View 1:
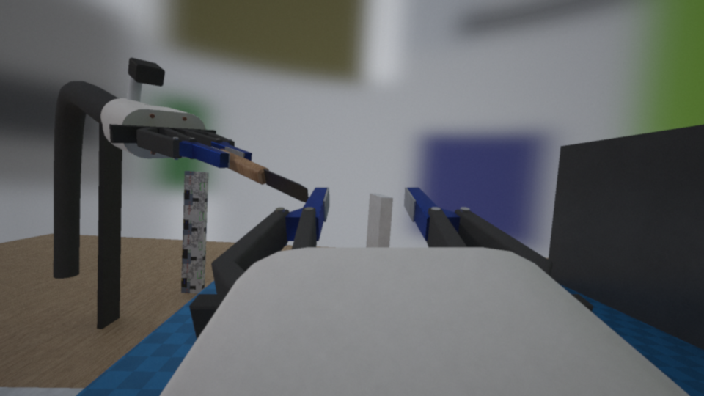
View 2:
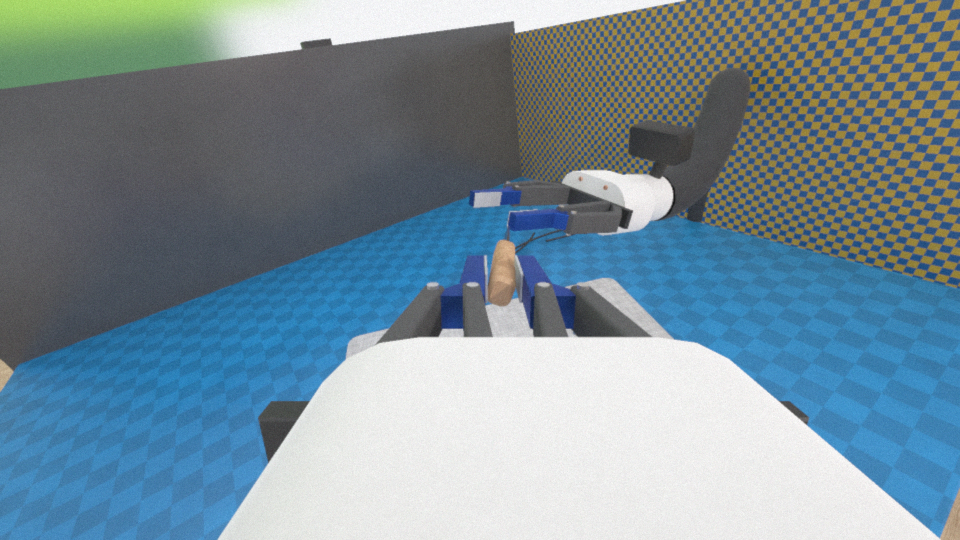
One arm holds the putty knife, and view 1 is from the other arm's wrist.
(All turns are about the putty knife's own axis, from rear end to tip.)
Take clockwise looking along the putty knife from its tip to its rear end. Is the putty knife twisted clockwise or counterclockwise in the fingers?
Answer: Counterclockwise
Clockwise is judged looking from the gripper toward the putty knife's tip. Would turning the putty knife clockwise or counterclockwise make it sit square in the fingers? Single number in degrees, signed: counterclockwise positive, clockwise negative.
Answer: 18
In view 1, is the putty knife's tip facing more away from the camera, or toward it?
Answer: Toward
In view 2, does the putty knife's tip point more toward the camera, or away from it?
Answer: Away
